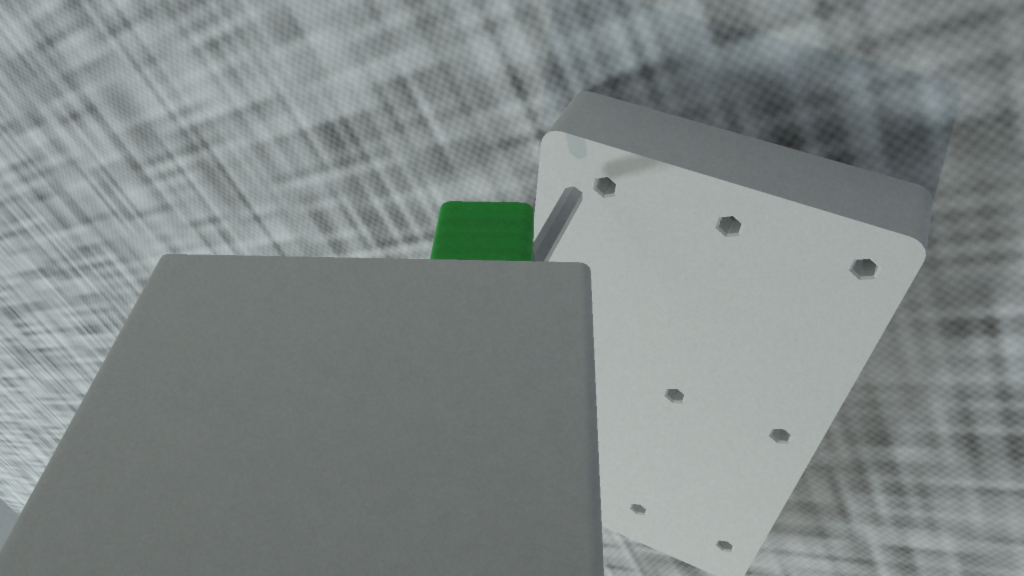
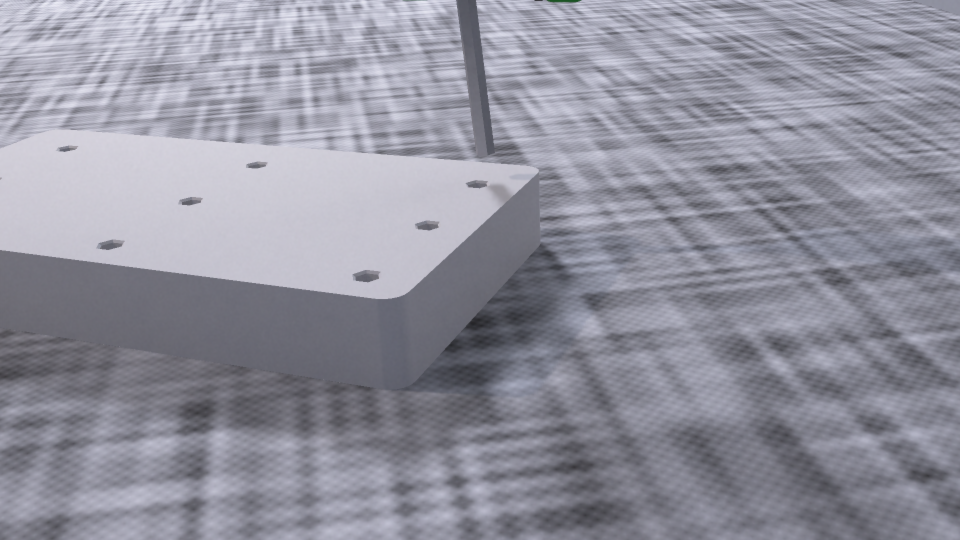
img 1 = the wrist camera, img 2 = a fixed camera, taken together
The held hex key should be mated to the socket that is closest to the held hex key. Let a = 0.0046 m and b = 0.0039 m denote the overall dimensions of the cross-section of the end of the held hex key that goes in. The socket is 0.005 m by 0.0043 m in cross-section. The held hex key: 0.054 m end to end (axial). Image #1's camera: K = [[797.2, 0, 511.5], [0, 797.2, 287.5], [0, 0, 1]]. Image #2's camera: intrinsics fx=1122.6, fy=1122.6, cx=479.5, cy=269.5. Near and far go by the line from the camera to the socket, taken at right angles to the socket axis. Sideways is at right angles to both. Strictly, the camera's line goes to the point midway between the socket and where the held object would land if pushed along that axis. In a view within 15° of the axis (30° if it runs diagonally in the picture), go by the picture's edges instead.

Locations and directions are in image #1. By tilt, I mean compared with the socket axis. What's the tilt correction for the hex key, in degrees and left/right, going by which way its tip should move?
3° right
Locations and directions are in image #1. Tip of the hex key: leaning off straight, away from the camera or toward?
Toward
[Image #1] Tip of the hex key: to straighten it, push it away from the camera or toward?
Away
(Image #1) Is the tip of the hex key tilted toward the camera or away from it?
toward
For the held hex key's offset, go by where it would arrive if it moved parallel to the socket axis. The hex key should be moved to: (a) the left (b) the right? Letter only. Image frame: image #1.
b
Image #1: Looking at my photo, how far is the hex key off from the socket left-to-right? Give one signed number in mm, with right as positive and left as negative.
-4.9 mm
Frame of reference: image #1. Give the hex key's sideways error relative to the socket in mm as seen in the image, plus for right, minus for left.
-4.9 mm
